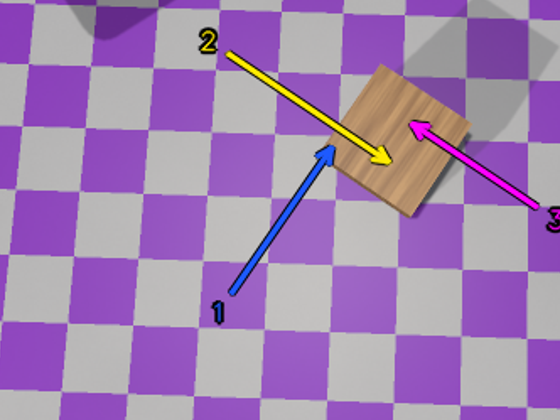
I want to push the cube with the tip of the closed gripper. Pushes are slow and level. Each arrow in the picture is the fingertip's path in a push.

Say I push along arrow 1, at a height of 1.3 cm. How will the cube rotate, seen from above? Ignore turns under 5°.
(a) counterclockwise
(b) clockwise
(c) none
b
